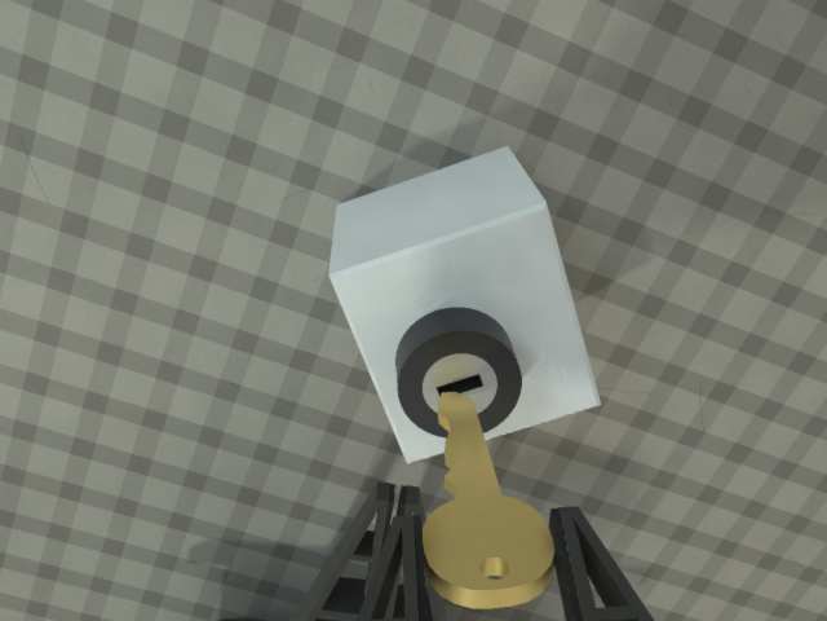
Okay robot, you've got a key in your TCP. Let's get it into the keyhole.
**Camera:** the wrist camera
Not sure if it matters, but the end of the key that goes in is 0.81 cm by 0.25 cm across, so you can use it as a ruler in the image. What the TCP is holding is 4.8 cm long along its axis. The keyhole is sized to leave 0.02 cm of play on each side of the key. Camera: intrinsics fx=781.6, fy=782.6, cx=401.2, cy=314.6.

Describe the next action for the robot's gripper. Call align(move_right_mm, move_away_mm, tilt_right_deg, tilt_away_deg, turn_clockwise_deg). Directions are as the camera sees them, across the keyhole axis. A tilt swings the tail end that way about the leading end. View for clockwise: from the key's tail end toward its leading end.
align(2.5, -1.2, -2, -3, -16)
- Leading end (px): (448, 397)
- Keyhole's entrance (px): (459, 386)
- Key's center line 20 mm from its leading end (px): (465, 465)
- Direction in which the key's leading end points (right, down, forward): [-0.09, -0.47, 0.88]
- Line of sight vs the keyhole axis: 31 degrees
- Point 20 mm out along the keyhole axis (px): (472, 448)
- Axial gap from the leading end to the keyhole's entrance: 1 mm
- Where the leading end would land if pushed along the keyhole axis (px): (447, 394)
